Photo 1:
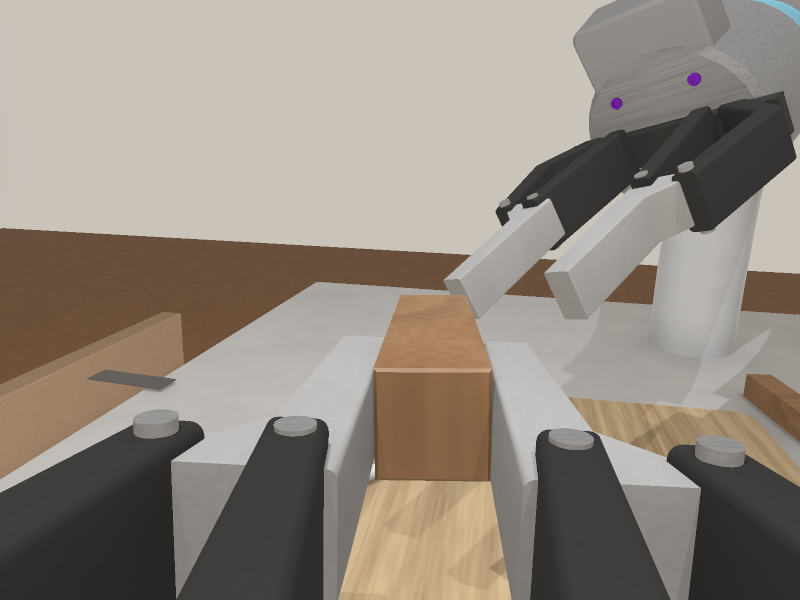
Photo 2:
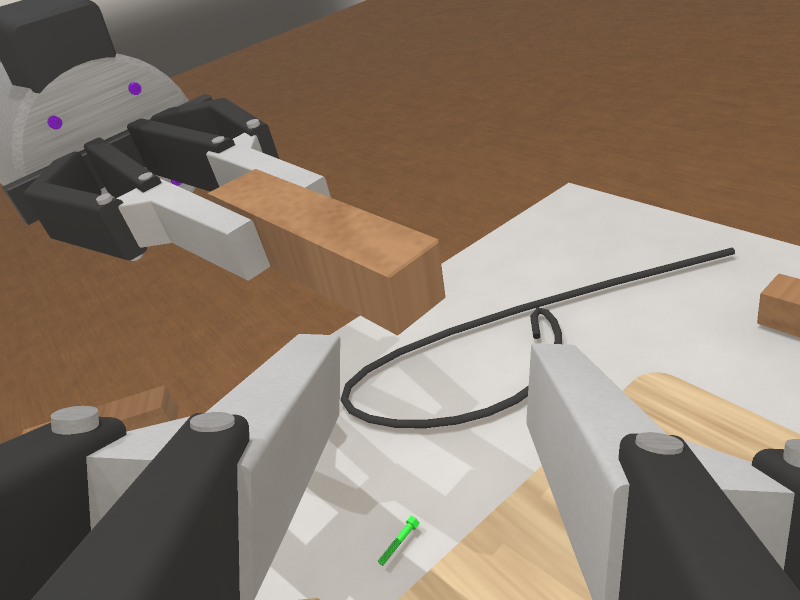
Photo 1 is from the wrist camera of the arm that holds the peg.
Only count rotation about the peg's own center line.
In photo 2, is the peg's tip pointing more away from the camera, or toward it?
toward

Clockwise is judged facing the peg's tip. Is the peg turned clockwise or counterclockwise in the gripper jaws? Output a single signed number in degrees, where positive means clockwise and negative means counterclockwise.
+2
